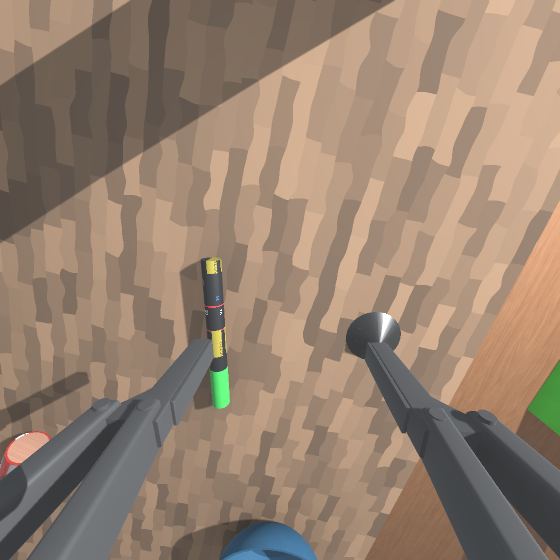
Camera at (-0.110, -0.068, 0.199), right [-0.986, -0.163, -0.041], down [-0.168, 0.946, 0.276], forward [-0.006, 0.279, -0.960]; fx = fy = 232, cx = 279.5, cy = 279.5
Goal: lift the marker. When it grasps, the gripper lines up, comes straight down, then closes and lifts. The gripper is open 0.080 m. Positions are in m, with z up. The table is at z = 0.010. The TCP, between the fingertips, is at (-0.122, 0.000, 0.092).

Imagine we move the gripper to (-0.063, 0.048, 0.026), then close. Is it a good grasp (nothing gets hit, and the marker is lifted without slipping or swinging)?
No

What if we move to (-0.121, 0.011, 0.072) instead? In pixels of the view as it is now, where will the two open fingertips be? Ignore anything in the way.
(221, 345) and (350, 348)

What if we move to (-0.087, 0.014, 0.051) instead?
(181, 326) and (293, 328)

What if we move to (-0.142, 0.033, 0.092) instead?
(242, 404) and (384, 409)

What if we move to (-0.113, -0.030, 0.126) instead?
(165, 327) and (395, 331)

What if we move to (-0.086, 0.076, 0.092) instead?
(146, 445) and (275, 450)

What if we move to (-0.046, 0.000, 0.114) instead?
(27, 348) and (207, 352)

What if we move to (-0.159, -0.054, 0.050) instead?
(298, 248) and (426, 249)
